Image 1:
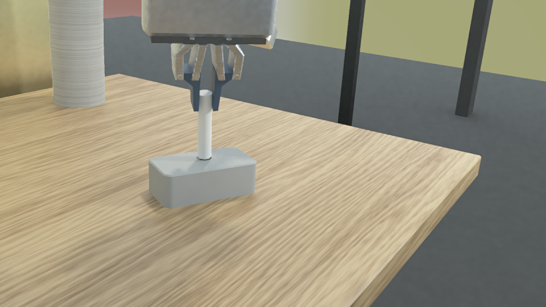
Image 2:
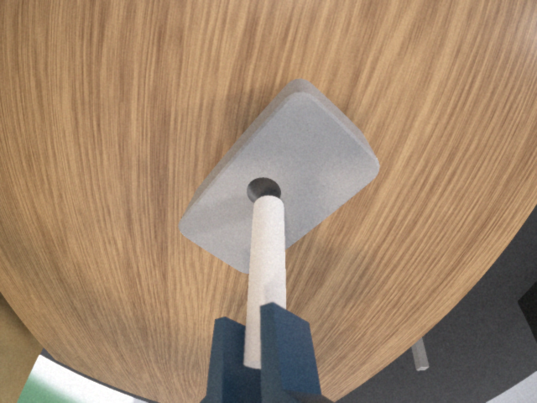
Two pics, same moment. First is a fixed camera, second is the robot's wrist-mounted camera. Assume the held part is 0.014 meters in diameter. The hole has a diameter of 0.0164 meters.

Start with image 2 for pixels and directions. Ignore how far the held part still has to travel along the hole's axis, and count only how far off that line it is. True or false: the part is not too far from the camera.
False
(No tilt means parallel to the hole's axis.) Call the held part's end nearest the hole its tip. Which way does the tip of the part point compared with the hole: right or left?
Left
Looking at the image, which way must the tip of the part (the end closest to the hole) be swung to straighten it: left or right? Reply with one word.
right
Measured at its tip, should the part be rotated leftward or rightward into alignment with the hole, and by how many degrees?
Rightward, 5°
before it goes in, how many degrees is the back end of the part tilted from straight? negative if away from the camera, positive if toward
-10°
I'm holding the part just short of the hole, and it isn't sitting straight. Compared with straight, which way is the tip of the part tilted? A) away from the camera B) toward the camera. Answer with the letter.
B
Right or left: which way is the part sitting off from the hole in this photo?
right
